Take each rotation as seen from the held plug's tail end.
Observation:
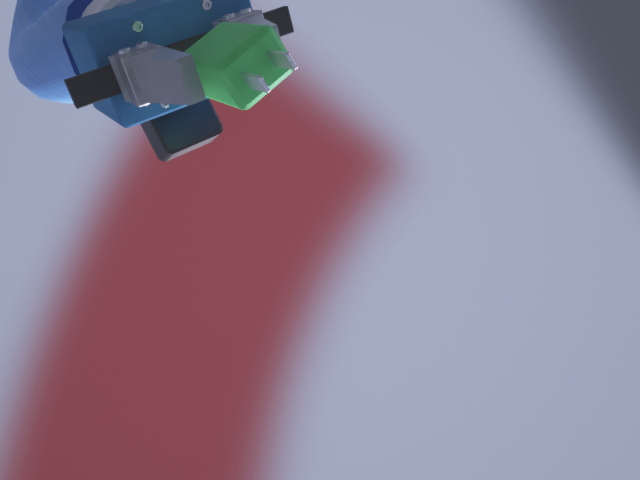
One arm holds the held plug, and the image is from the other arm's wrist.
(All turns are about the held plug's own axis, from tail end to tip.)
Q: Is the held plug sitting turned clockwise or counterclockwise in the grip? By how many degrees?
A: 19° clockwise
